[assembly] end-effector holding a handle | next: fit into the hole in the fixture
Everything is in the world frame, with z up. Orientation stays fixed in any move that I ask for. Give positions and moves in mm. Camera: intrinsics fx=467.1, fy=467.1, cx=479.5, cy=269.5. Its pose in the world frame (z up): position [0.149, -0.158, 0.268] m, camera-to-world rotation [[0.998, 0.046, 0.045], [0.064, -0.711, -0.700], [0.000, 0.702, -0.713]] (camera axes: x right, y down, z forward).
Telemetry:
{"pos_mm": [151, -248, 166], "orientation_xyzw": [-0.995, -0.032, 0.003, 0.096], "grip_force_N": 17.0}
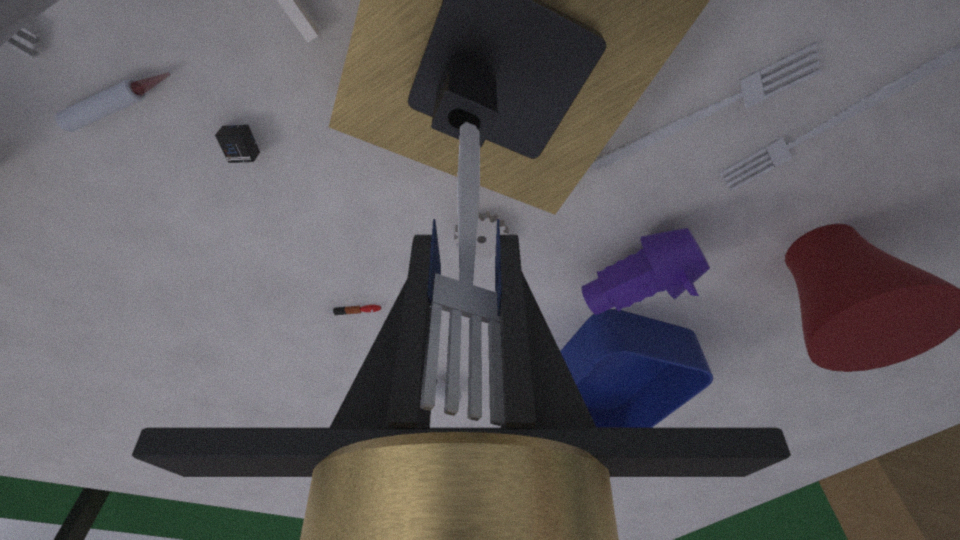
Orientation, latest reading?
[-0.995, -0.032, 0.003, 0.096]

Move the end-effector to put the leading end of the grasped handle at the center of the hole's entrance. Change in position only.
[-2, 0, -3]

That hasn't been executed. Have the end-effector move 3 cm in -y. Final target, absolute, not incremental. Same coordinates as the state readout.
[151, -278, 166]
